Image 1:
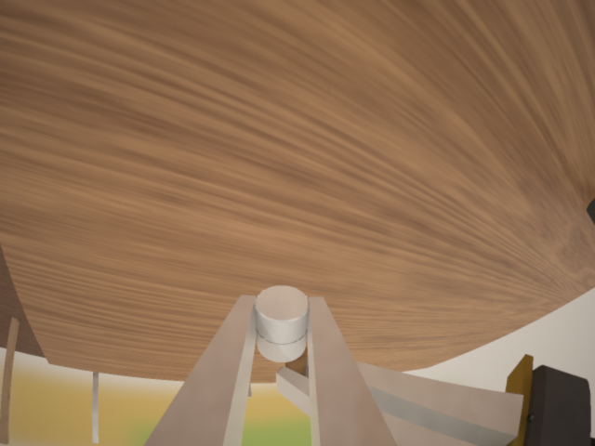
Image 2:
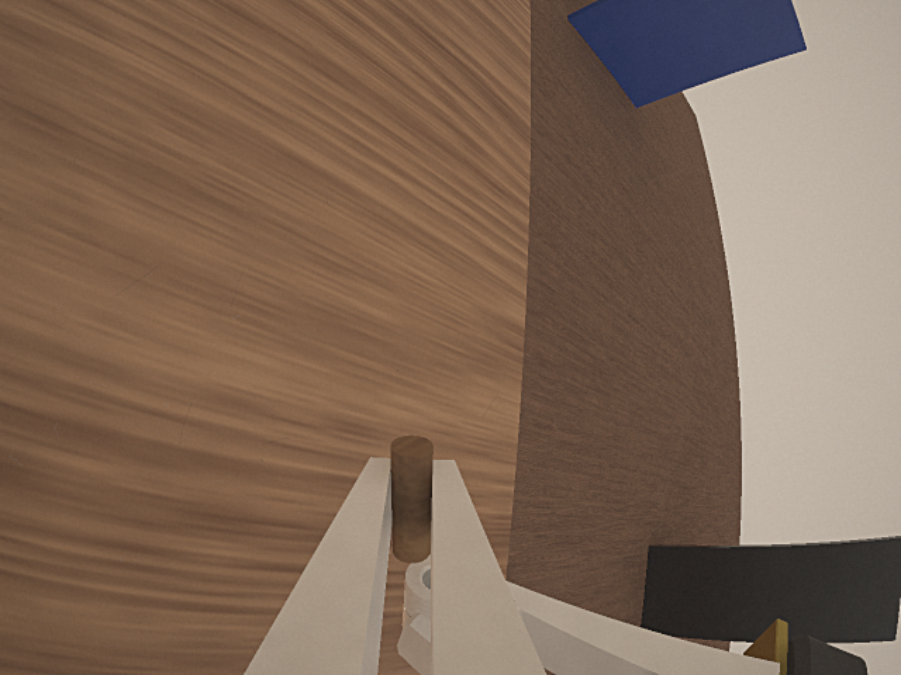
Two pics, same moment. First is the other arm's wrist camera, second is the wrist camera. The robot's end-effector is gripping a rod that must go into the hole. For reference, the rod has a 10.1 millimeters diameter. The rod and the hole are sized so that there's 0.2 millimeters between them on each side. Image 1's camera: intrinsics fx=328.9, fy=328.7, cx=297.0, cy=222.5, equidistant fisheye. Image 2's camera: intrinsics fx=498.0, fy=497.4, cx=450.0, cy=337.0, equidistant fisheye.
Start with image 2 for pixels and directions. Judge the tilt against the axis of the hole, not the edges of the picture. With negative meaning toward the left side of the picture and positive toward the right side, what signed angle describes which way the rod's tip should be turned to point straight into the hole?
-3°
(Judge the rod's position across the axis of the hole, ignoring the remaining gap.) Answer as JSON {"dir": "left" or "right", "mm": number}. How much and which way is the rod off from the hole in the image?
{"dir": "left", "mm": 9}
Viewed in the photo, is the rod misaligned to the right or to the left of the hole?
Left
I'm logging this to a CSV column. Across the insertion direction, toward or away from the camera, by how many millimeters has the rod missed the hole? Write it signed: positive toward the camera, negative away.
3
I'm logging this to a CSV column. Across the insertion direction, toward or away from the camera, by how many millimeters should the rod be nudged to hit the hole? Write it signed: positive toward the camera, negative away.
-3
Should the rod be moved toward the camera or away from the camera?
away from the camera
